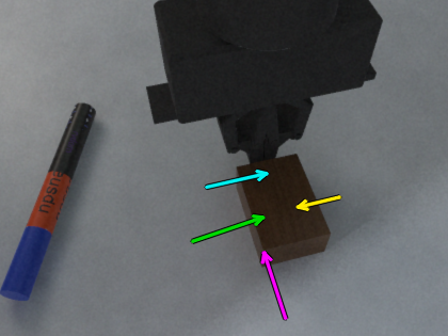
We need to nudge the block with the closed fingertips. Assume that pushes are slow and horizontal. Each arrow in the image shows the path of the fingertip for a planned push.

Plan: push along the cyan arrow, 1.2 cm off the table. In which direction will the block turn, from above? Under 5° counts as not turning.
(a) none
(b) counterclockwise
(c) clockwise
c
